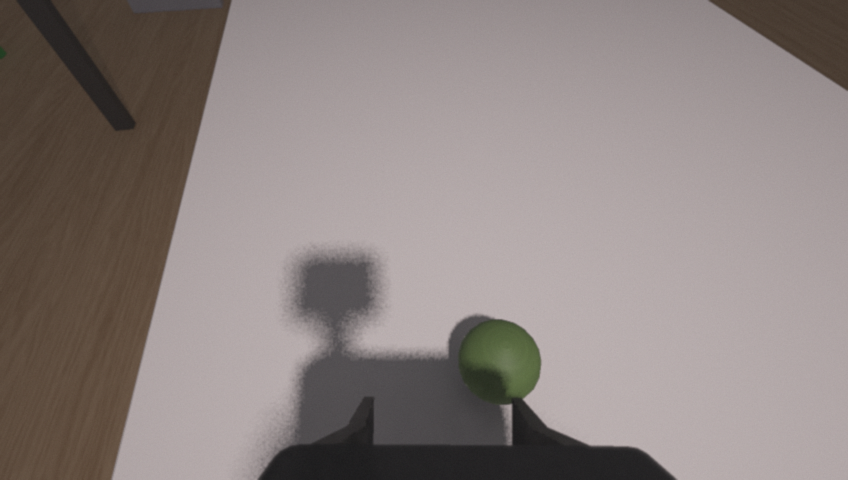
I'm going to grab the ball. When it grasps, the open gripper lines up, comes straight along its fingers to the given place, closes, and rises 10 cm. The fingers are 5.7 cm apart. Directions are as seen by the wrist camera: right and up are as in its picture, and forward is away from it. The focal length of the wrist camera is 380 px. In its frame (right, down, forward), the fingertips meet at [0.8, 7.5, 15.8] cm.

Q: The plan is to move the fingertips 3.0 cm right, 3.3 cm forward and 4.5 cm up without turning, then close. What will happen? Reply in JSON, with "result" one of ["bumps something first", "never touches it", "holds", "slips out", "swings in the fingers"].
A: {"result": "never touches it"}

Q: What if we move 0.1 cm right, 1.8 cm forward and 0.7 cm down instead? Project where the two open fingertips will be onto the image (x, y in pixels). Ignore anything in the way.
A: [382, 417] and [505, 418]
